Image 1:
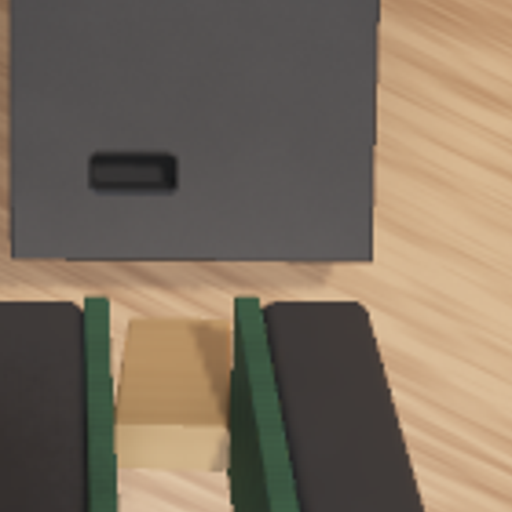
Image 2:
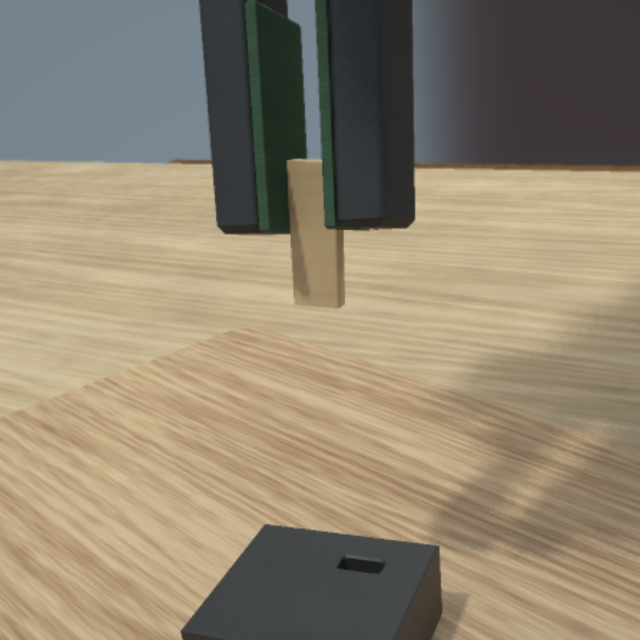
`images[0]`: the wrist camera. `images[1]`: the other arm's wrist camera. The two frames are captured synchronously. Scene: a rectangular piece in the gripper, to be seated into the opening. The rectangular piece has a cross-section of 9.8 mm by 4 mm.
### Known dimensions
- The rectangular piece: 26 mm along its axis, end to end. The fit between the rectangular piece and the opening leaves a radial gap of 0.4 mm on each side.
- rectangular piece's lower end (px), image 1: [179, 337]
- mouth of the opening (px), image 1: [133, 173]
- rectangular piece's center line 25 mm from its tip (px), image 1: [169, 441]
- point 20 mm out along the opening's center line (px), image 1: [133, 206]
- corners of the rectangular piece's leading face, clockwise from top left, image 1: [127, 316], [231, 319], [230, 358], [127, 355]
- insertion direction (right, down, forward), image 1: [0.04, -0.18, 0.98]
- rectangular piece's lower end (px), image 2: [319, 304]
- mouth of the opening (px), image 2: [360, 564]
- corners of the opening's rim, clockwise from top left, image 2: [342, 555], [385, 561], [379, 573], [335, 567]
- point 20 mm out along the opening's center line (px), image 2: [352, 489]
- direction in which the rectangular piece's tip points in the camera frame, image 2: [0.02, 0.87, 0.49]
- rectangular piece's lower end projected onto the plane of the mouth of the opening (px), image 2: [349, 550]
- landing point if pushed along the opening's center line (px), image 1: [169, 208]
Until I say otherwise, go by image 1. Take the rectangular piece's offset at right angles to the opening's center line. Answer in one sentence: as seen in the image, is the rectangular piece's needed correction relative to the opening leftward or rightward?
Its needed correction is leftward.
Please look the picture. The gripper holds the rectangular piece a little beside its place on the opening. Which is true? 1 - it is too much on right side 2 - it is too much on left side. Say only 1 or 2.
1
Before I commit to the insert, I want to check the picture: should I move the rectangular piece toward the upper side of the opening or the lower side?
Move it toward the upper side in the picture.
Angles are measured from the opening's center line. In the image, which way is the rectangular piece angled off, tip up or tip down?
Tip up
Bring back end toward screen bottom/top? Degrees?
Toward screen top, 4°
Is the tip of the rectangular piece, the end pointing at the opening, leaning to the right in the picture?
Yes
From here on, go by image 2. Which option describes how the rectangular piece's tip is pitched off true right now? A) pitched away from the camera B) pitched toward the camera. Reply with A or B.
B
